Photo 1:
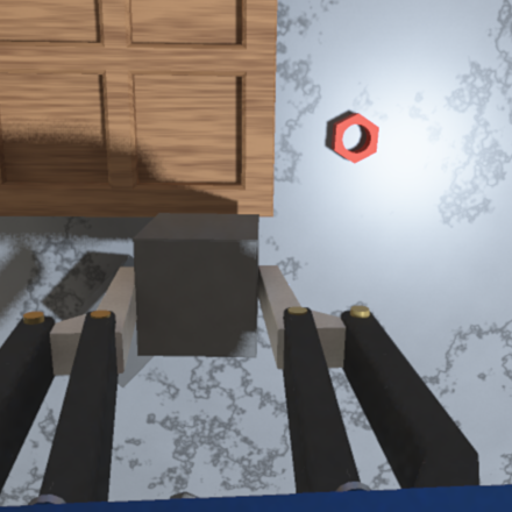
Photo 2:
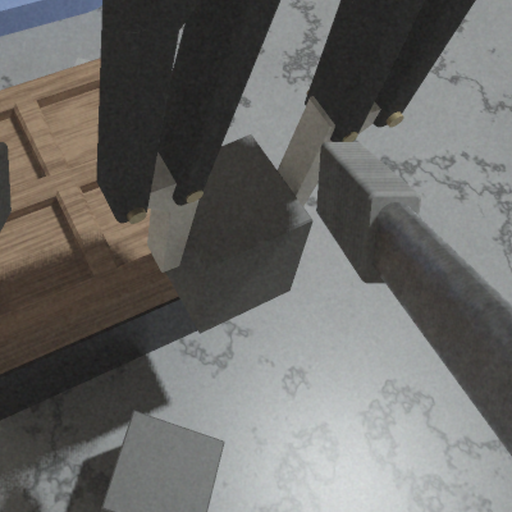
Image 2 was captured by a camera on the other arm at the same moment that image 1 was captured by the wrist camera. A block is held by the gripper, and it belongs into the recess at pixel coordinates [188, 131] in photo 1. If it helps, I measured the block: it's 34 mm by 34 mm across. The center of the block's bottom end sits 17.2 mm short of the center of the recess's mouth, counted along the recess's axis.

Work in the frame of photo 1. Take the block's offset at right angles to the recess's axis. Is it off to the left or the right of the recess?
right
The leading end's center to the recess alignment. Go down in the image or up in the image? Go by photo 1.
up
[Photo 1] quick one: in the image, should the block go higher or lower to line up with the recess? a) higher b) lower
a
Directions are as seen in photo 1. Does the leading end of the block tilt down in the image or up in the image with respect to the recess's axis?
down
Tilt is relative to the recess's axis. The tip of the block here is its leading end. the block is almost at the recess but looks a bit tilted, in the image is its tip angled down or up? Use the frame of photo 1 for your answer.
its tip is angled down.
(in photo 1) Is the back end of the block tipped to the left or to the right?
left
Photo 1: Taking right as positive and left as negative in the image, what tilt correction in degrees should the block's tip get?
-3°
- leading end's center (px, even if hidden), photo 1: [209, 262]
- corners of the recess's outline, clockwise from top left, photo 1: [131, 74], [242, 75], [241, 186], [136, 185]
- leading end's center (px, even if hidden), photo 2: [220, 270]
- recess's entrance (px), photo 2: [143, 205]
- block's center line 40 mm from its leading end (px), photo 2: [228, 209]
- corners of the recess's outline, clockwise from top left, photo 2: [79, 185], [165, 152], [210, 227], [119, 264]
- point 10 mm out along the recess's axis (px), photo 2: [144, 192]
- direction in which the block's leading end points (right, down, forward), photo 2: [0.02, 0.57, 0.82]
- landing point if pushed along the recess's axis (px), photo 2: [214, 291]
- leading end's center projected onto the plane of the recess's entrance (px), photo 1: [210, 250]
